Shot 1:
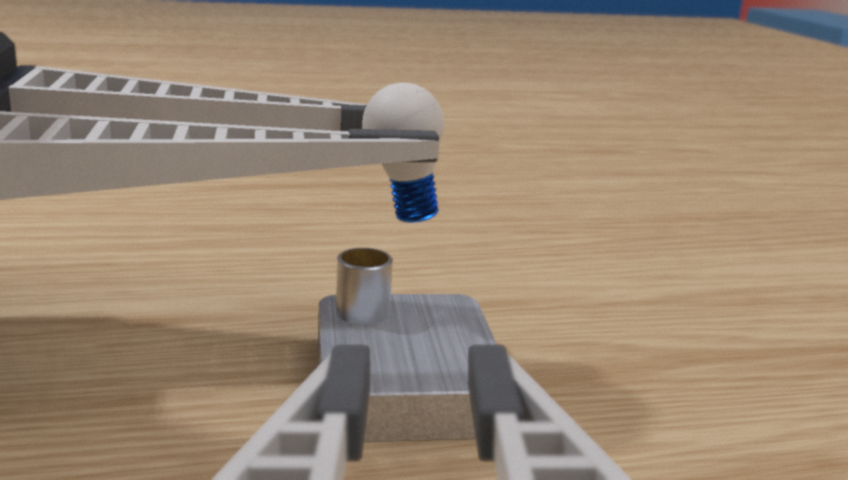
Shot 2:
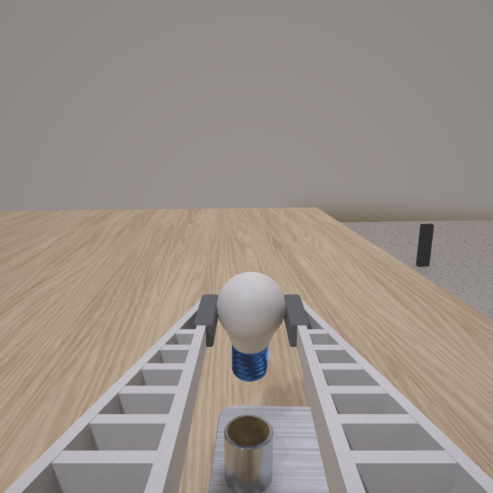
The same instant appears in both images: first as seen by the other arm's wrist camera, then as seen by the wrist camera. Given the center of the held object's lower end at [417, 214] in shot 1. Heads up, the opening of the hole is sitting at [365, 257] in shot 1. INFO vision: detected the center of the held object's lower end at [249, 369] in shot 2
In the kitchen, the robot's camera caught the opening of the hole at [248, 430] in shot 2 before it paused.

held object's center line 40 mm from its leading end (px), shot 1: [397, 89]
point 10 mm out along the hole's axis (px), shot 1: [366, 227]
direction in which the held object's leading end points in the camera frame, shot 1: [0.15, 0.90, 0.40]
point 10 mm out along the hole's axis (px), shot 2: [248, 406]
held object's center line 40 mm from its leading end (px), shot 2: [251, 280]
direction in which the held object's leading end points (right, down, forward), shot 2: [-0.02, 0.90, 0.44]
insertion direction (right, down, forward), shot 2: [0.00, 0.97, 0.25]
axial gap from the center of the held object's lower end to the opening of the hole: 1.46 cm
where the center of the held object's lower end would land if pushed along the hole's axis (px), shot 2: [249, 402]
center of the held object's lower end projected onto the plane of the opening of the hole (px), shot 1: [414, 257]
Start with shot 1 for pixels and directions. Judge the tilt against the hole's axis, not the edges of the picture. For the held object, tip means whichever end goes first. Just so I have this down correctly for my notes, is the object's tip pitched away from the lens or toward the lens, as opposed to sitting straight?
Away
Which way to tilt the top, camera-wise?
Away from the camera.
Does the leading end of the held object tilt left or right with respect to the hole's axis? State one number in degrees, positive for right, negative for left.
12
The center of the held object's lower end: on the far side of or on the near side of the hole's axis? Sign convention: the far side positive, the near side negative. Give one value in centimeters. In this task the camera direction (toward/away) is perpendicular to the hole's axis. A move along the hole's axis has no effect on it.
0.19
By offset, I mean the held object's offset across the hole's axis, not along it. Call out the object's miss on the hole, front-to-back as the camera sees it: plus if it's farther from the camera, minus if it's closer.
+1.9 mm
